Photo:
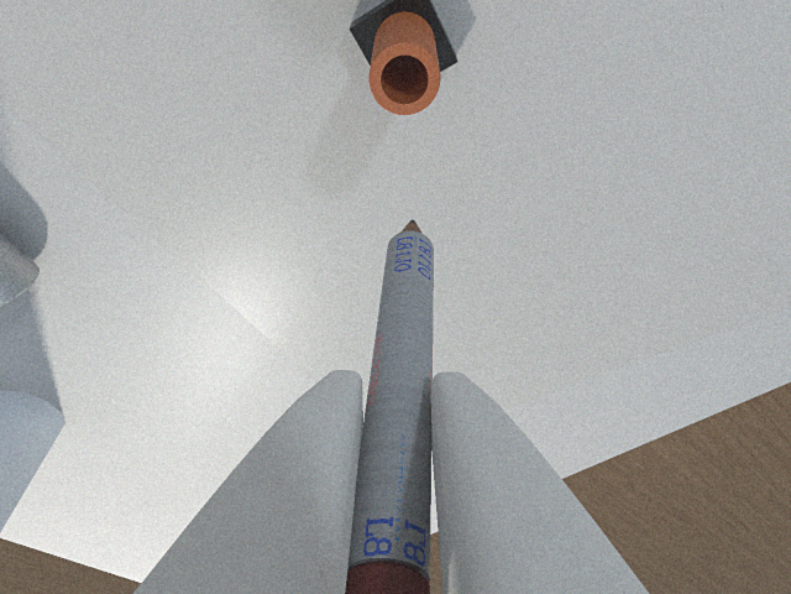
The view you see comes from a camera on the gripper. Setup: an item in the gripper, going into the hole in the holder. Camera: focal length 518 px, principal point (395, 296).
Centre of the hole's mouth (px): (404, 80)
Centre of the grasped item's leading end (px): (412, 221)
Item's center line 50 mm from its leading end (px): (405, 325)
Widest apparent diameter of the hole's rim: 49 px
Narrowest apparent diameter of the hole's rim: 47 px
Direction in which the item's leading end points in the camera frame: [0.06, -0.63, 0.77]
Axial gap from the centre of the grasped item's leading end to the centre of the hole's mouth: 35.6 mm
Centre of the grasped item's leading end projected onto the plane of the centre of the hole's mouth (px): (411, 170)
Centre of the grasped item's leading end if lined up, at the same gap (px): (404, 122)

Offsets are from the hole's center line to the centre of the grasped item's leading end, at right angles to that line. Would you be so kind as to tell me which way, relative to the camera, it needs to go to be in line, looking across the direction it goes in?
Toward the camera

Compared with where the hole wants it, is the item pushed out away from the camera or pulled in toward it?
Pushed out

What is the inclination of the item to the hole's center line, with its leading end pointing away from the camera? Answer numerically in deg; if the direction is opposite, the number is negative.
+1

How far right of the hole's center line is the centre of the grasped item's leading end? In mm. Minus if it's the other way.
+2.0

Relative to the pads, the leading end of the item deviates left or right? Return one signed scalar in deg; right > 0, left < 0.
+3

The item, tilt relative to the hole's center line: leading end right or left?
Right

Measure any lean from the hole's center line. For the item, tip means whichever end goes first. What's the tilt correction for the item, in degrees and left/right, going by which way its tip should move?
3° left
